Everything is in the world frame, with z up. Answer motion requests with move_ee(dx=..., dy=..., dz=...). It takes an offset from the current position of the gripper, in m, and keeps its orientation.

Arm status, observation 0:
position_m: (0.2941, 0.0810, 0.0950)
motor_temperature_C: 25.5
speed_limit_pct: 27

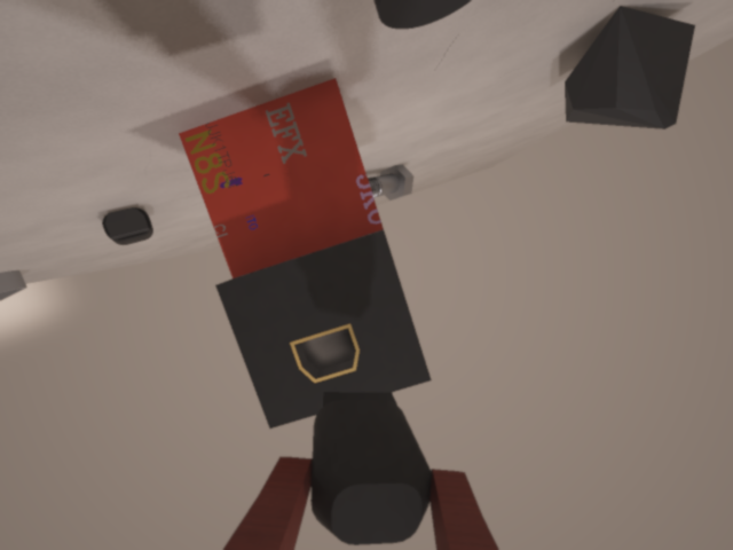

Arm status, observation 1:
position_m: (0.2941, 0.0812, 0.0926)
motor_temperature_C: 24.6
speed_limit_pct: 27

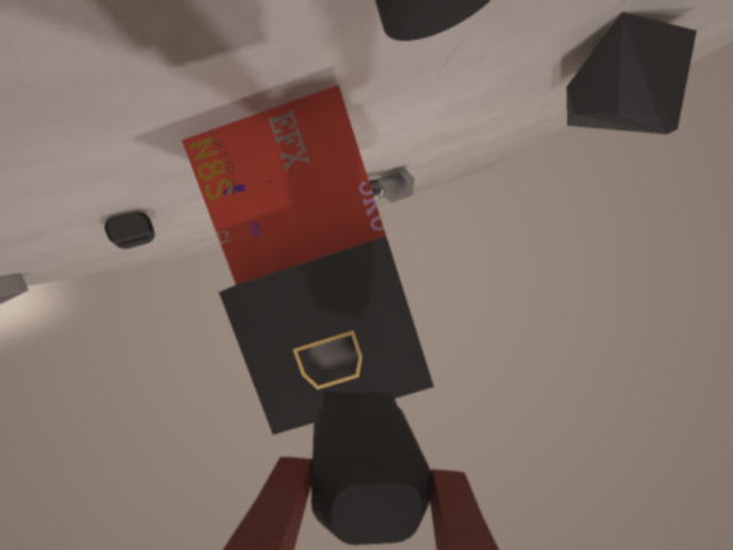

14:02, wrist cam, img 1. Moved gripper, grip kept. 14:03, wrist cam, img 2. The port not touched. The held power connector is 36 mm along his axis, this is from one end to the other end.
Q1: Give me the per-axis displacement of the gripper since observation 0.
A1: (0.0000, 0.0002, -0.0024)
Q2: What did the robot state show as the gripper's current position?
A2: (0.2941, 0.0812, 0.0926)
